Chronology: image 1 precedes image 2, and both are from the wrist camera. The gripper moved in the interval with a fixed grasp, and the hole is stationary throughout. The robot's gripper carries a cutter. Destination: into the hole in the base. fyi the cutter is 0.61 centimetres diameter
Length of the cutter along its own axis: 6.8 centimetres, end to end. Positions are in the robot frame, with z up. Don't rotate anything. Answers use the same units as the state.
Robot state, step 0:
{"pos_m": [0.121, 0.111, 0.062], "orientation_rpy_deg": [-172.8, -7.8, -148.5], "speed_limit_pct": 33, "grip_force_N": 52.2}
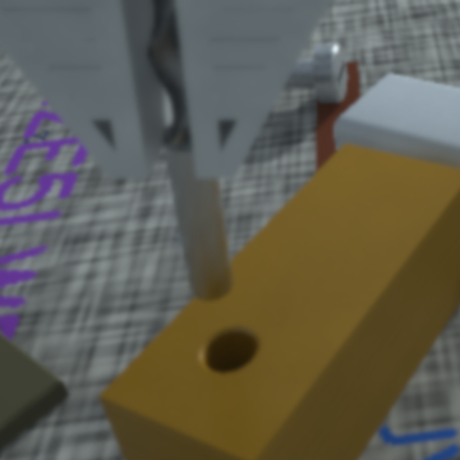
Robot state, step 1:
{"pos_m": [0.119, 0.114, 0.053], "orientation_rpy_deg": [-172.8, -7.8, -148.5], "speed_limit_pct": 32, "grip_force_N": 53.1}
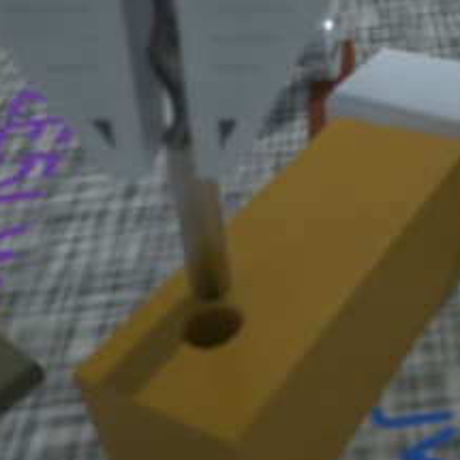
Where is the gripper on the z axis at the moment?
0.053 m

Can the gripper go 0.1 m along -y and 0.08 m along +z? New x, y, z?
[0.119, 0.014, 0.133]
